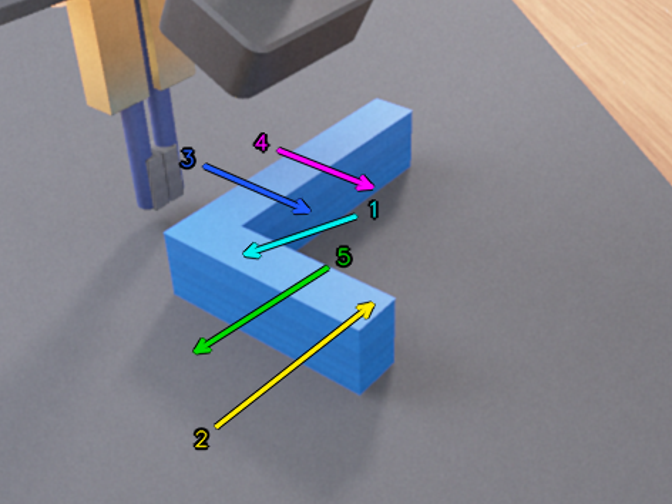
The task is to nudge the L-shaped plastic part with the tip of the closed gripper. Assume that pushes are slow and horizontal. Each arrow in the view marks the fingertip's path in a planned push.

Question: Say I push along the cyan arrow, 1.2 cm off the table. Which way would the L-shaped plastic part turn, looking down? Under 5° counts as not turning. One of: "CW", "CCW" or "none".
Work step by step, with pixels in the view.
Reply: The push goes from [355, 216] to [245, 254].
In the view, it goes mostly left.
The center of mass is at [300, 229]. Projected to the push's height, it's at [301, 237].
The push's line passes through the center of mass.
Pushing left, through the center of mass, slides it with almost no turn.
Answer: none
